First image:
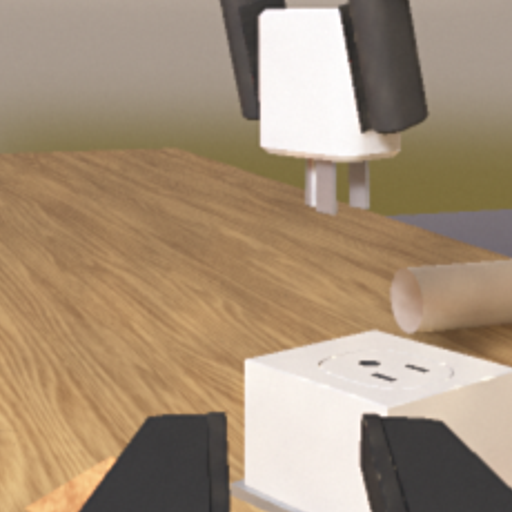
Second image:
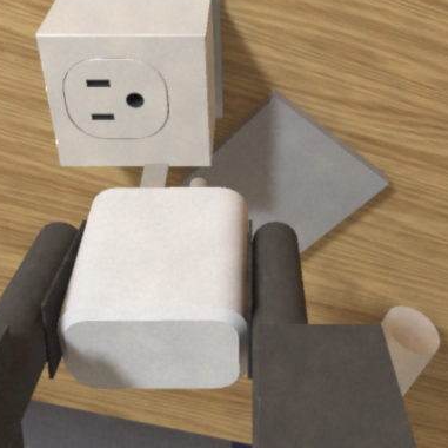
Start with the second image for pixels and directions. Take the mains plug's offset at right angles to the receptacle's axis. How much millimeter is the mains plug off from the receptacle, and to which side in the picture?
23 mm to the right
